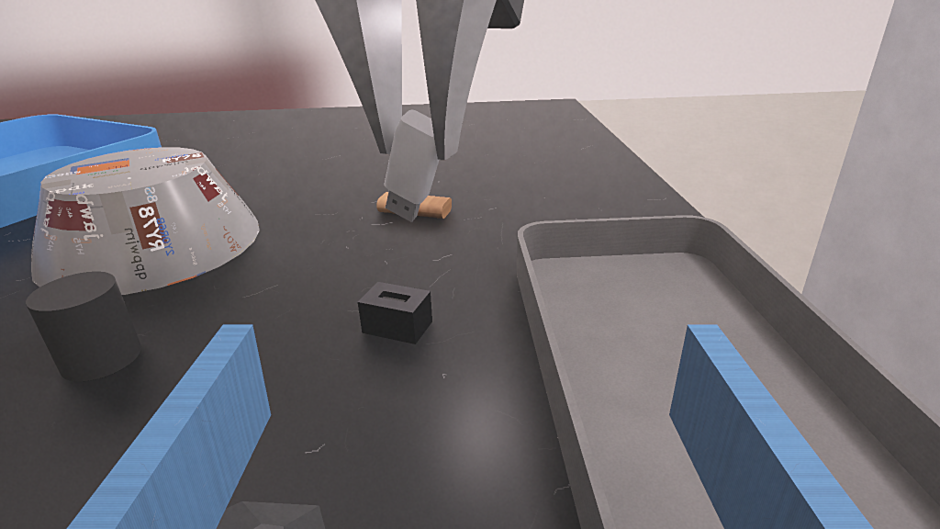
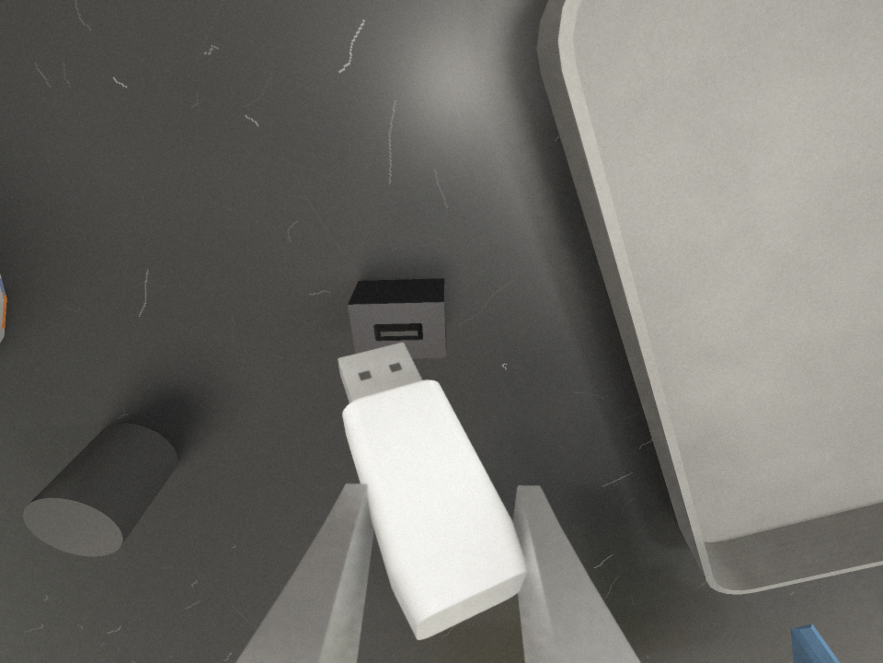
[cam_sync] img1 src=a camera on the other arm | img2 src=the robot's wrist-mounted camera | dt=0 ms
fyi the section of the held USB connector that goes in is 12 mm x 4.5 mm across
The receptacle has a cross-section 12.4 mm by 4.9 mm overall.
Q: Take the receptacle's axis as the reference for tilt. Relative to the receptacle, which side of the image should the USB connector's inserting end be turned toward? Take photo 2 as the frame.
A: Right
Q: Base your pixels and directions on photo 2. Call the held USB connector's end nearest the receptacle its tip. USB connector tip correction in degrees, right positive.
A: 26
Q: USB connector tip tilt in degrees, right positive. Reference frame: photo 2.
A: -26
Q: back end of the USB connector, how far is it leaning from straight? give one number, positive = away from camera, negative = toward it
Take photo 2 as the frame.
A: +6°
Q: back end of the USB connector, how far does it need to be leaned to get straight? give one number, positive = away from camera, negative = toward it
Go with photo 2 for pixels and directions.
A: -6°
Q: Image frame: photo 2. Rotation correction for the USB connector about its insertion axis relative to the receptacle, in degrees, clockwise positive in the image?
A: -2
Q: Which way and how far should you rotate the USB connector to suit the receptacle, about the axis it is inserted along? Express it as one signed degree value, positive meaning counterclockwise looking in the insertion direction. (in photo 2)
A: +2°
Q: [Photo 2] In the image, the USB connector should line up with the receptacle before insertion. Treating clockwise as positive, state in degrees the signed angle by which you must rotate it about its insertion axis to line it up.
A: -2°
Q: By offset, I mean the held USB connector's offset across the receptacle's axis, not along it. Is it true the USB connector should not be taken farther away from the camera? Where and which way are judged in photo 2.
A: No
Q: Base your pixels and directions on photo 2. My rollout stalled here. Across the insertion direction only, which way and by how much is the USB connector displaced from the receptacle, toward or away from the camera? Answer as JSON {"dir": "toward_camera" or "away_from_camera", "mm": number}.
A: {"dir": "toward_camera", "mm": 11.8}
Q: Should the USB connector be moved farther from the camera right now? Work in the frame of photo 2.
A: Yes
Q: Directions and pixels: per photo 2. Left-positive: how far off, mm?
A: 4.2 mm
